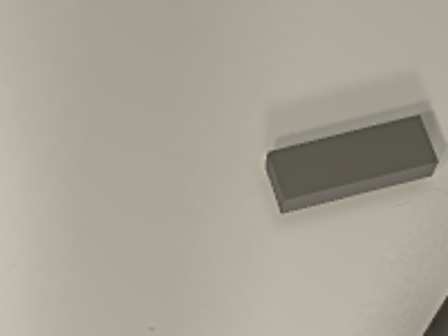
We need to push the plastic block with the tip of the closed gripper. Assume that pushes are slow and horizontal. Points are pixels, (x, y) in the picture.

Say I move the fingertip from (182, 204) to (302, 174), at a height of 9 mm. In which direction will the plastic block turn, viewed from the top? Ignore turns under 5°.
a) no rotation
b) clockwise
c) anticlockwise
a
